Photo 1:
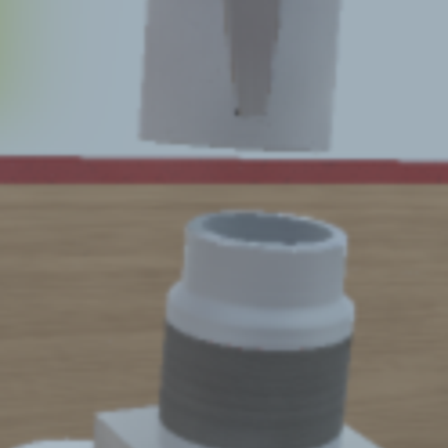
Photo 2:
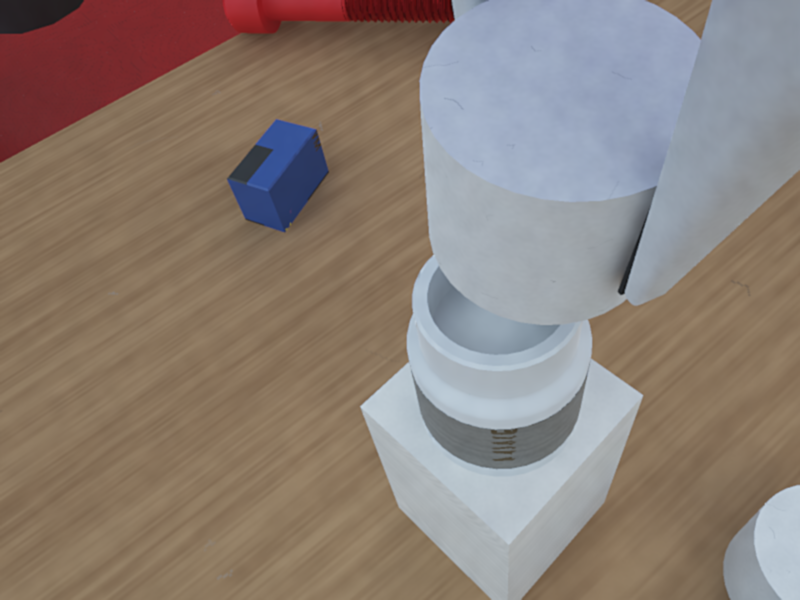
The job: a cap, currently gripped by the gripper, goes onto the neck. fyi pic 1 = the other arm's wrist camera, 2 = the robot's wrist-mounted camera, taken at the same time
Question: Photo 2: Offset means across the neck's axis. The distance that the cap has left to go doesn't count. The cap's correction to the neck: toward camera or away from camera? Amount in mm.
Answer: Toward camera, 2.3 mm.

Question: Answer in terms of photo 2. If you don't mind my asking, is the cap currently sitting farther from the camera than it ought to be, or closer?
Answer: farther

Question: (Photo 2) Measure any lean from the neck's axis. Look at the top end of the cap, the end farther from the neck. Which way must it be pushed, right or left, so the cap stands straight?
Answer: Left

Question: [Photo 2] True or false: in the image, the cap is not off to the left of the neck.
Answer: True

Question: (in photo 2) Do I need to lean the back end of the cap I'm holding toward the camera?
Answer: No.
